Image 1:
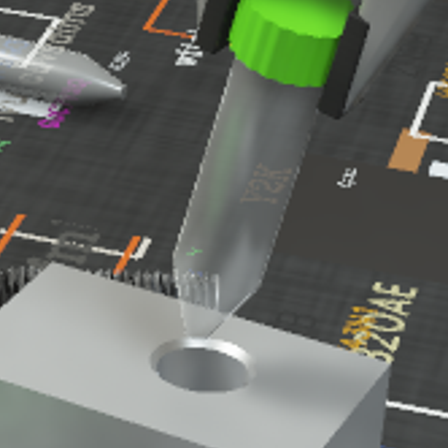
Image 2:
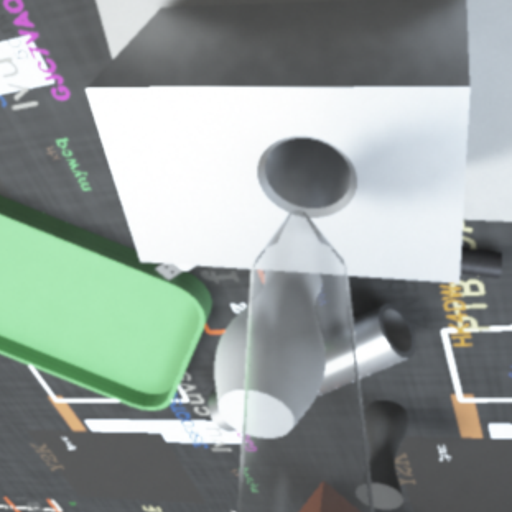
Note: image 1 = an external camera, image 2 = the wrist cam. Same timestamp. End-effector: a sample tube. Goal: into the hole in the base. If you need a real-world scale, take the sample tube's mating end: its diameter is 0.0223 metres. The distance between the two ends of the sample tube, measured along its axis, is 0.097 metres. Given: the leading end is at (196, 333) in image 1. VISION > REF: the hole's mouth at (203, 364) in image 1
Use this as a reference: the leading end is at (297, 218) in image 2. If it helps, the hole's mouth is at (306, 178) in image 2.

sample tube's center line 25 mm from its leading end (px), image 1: (222, 253)
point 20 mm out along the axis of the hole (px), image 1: (209, 294)
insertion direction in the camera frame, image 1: [-0.04, 0.91, 0.41]
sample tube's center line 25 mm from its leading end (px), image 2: (299, 290)
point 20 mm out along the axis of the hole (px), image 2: (291, 227)
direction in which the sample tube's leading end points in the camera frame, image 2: [0.02, -0.59, 0.80]
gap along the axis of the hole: 11.0 mm
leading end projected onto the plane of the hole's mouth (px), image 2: (305, 192)
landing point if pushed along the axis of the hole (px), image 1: (192, 372)
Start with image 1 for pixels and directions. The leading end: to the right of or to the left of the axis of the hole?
left
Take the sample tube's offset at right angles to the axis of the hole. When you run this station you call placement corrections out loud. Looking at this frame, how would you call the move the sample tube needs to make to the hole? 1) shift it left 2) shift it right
2
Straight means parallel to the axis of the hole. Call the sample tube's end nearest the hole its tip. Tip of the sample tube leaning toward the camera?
No
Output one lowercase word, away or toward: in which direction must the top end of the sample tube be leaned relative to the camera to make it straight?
away
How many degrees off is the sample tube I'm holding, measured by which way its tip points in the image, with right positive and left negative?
-10°
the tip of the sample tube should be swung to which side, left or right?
right
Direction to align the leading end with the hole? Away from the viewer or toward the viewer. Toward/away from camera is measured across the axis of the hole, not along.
away
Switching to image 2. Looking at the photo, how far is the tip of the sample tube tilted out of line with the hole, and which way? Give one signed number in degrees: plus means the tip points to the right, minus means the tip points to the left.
-12°
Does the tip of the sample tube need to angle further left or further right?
Further right
